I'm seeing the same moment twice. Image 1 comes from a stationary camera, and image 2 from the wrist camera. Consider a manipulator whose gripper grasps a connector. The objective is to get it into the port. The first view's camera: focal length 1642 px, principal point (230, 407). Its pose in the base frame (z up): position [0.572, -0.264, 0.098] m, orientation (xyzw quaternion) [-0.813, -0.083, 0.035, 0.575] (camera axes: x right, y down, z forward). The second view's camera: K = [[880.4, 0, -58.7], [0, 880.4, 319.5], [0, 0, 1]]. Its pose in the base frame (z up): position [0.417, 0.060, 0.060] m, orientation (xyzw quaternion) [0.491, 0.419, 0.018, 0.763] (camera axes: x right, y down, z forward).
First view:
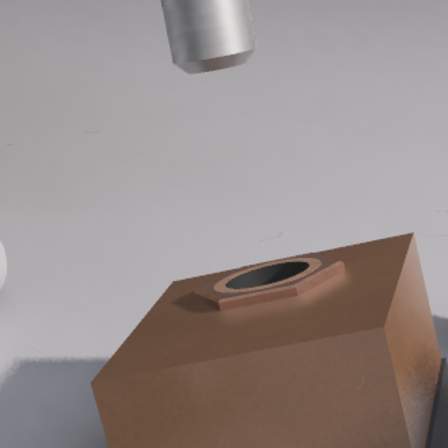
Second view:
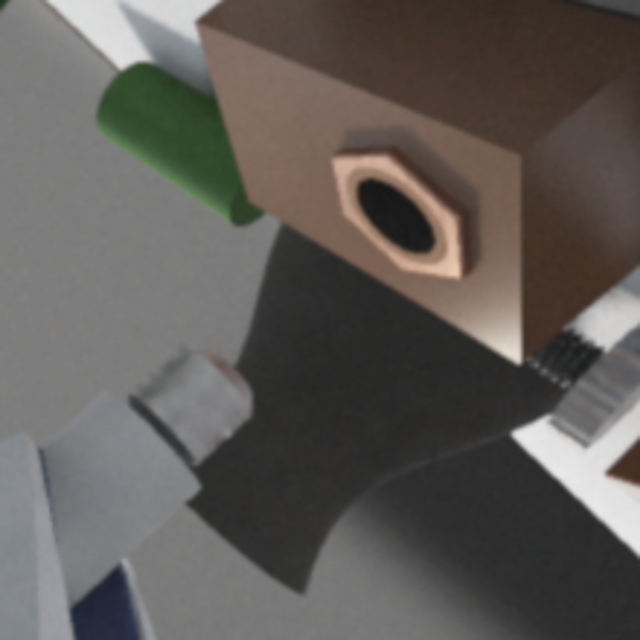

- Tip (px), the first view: (217, 68)
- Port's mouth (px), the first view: (267, 275)
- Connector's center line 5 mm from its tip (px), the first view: (211, 35)
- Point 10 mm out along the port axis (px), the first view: (252, 215)
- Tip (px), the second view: (225, 370)
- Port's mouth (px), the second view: (394, 216)
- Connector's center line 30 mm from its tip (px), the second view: (67, 516)
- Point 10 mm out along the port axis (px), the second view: (340, 260)
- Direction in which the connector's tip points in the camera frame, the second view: [0.74, -0.67, 0.02]
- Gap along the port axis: 33.3 mm
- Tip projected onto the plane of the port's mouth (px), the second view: (408, 222)
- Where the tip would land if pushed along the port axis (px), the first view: (267, 271)

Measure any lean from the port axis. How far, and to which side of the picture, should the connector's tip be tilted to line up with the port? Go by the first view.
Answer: 3° to the right

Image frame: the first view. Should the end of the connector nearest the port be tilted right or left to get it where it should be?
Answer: right

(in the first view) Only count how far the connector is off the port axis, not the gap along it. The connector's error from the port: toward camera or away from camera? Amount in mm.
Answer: Away from camera, 2.5 mm.

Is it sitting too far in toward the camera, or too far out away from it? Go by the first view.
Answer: Too far out away from it
